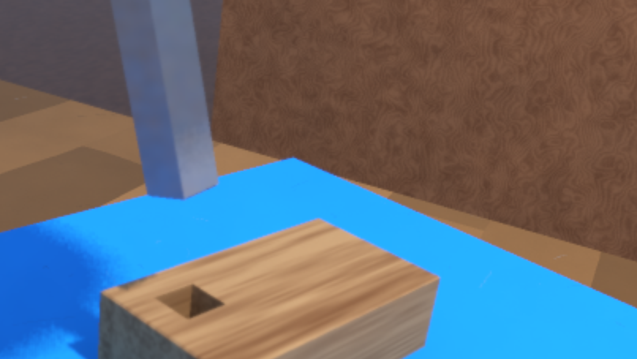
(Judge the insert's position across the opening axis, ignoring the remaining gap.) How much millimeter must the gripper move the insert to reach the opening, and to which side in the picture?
2.6 mm to the right
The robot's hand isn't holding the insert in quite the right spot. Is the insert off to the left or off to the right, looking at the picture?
It's off to the left.
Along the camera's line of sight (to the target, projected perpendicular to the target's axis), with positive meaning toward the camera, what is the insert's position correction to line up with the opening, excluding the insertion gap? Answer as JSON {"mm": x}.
{"mm": -2.6}
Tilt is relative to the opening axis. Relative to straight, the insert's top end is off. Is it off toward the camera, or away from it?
away
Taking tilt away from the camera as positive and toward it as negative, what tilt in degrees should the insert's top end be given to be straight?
-7°
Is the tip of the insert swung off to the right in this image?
Yes.
